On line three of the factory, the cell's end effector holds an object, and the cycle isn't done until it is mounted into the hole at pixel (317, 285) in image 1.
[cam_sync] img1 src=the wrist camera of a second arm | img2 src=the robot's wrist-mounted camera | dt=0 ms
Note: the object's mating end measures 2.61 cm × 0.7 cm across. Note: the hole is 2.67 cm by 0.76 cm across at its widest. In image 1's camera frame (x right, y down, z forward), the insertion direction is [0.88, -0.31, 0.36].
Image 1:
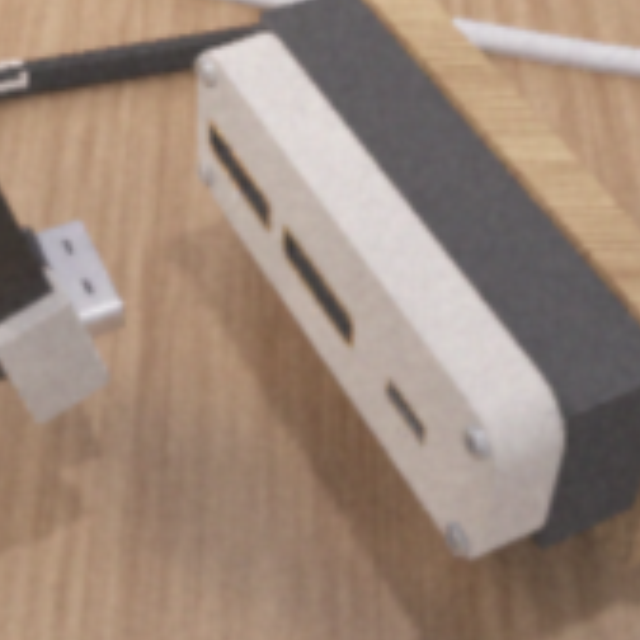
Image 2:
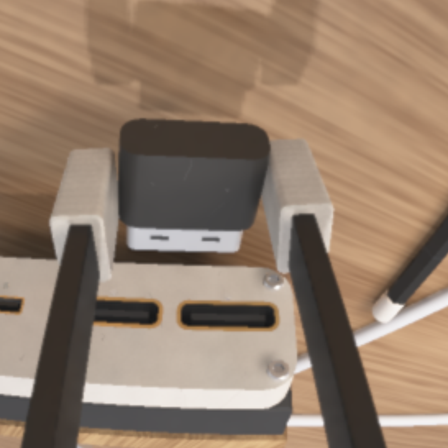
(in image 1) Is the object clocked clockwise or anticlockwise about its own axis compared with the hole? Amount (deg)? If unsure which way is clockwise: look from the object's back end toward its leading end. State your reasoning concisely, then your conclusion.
Across its leading end, its midline runs from [80, 228] to [125, 318]
Matched to the hole, that would run from [80, 225] to [125, 321]
So it's rolled about 4° anticlockwise
Answer: 4° anticlockwise
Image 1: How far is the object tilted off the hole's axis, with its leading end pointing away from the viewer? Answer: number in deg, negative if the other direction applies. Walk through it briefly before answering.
If it were straight, the object would be seen about 76° from end-on
It's seen about 81° from end-on
Its back end leans 81 - 76 = 5° away from the viewer, so its leading end points toward the viewer
Answer: -5
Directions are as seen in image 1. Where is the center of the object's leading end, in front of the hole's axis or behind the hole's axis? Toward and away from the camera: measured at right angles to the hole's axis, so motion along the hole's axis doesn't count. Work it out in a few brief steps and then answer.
Image 1: leading end at [102, 272], hole at [317, 285]
Image 2: leading end at [183, 239], hole at [111, 311]
Let g be the gap along the axis, d the offset away from image 1's camera, and s the offset downward in image 1
s ≈ -16.7 mm
In image 1 it looks 37.3 mm out along the axis: 0.94 g + 0.35 d + 0.01 s = 37.3
In image 2 it looks 19.4 mm across the axis (right is positive): 0.8 d - 0.6 s = 19.4
Solving: g = 35.5 mm, d = 11.7 mm
Answer: Behind
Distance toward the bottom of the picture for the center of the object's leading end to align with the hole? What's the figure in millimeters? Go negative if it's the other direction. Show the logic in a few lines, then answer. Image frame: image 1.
Leading end at [102, 272], hole at [317, 285]
Gap along the axis ≈ 35.5 mm
Pushed straight in, it lands at [267, 212]
Its miss has a component of 86.1 px toward the top of the picture
Scale that way ≈ 5.16 px/mm
Offset = 86.1 / 5.16 = 16.7 mm
Answer: 16.7
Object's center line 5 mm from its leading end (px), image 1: [77, 280]
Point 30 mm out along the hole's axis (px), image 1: [174, 340]
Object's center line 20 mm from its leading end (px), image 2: [190, 177]
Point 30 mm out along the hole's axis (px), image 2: [99, 247]
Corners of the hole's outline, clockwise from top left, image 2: [67, 297], [159, 302], [157, 325], [63, 320]
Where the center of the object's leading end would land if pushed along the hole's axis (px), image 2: [183, 317]
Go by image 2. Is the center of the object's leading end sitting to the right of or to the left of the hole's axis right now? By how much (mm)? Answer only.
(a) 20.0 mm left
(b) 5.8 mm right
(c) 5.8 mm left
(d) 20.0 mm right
d
